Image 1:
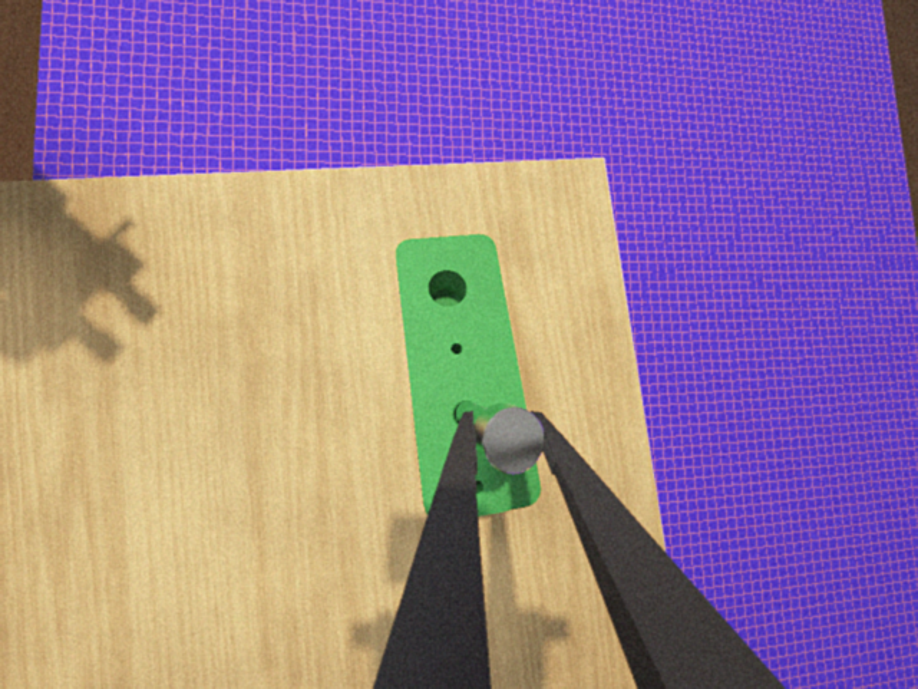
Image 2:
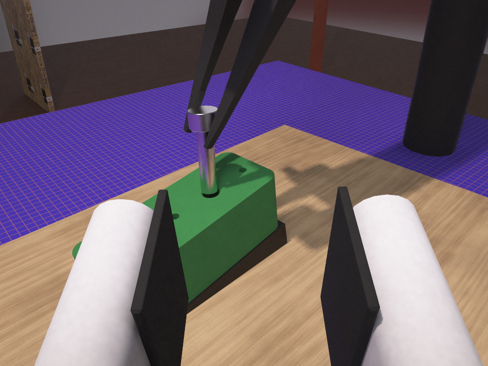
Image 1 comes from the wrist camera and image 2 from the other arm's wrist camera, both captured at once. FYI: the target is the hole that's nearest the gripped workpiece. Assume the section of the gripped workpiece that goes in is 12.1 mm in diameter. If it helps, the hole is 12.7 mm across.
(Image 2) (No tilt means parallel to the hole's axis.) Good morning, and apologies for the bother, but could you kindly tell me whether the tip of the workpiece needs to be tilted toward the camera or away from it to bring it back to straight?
Away

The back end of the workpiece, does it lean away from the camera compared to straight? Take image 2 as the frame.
Yes

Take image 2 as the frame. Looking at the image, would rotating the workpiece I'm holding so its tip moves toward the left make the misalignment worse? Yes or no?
Yes

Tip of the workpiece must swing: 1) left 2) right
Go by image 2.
2

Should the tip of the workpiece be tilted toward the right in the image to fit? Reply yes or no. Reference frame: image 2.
yes
